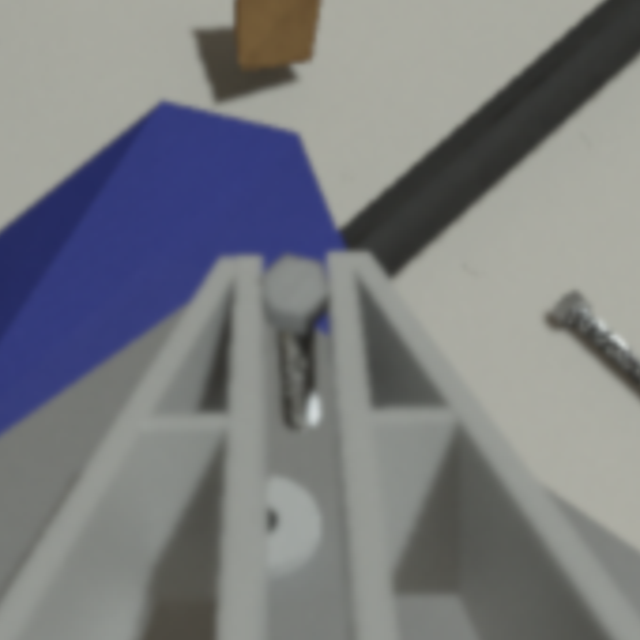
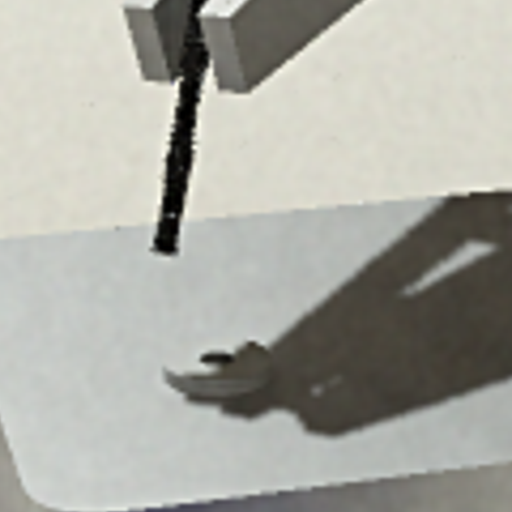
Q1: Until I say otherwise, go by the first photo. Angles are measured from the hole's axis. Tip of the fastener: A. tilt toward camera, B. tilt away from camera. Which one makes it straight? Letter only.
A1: A
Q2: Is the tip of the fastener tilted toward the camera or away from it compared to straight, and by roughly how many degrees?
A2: Away from the camera, 21°
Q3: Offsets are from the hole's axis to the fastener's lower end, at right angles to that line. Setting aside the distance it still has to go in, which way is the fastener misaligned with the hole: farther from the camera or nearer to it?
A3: Farther
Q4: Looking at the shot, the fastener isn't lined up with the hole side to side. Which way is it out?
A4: Right
